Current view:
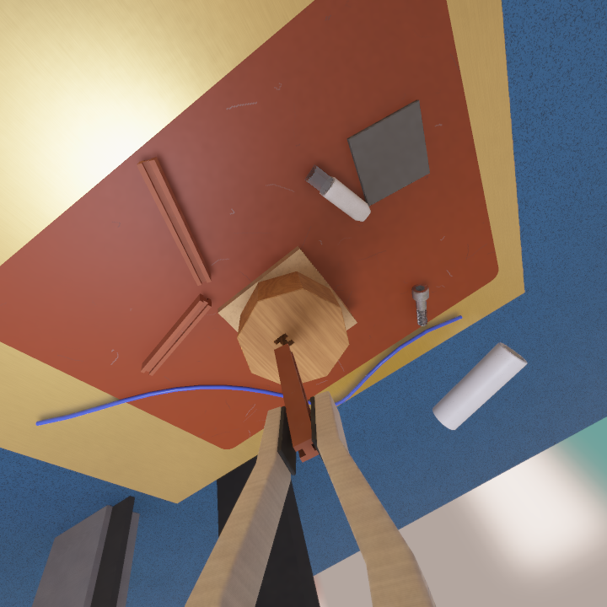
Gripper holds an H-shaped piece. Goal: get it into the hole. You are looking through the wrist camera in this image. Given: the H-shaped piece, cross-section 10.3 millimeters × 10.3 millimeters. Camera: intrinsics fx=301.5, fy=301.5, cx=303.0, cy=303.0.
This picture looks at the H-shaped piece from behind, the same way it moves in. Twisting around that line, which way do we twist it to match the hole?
Counterclockwise.
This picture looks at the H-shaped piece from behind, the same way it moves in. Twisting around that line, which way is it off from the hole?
Clockwise.
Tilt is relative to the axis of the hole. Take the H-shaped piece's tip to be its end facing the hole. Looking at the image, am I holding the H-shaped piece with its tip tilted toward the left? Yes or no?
Yes
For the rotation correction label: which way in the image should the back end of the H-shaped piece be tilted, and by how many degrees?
Left, 4°
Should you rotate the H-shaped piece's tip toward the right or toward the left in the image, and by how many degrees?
Toward the right, 4°
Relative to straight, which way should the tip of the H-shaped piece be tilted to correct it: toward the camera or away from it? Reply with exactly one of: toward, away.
toward
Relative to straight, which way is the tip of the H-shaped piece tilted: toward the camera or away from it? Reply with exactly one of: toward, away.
away
